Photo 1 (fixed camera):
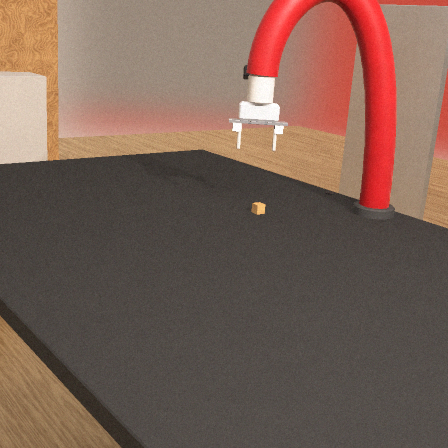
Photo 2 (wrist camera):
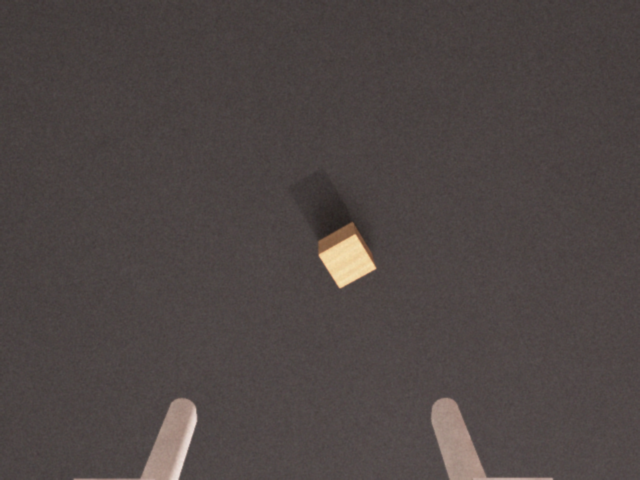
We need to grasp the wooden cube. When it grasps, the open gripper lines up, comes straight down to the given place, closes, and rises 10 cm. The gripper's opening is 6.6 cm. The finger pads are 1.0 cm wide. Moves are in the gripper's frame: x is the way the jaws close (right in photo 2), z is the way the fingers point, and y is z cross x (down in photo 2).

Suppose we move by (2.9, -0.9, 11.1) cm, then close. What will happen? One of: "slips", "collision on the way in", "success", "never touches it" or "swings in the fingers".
never touches it

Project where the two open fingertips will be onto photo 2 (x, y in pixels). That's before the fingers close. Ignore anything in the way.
(306, 247) and (447, 247)

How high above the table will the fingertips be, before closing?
2.4 cm
